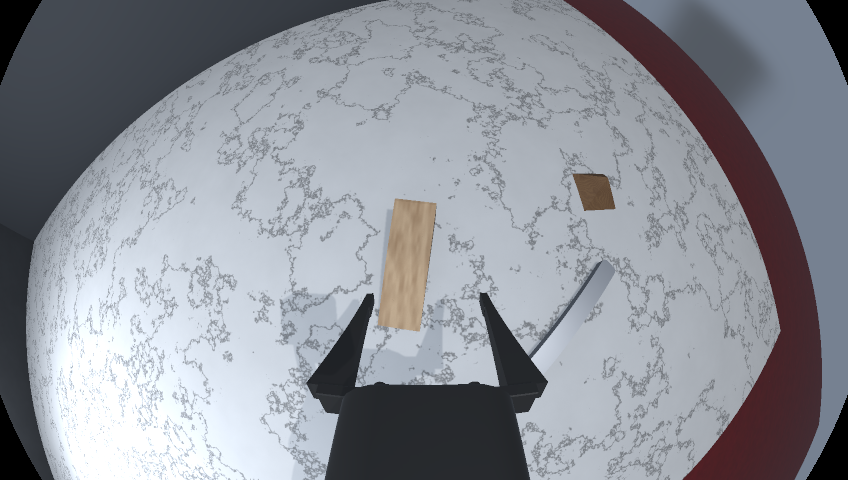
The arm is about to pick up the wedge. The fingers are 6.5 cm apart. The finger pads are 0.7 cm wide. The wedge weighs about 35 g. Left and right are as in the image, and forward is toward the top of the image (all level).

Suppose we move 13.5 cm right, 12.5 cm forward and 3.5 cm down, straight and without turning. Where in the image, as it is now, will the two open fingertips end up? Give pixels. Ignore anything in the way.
[535, 163] and [592, 168]

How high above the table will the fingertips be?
3.2 cm

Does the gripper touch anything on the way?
No
